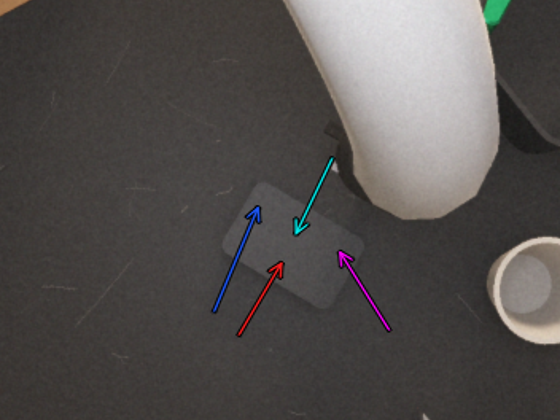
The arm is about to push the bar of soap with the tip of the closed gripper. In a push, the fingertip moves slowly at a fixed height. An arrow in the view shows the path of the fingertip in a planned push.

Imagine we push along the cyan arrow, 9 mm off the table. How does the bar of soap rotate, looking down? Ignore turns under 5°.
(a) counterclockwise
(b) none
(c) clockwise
b
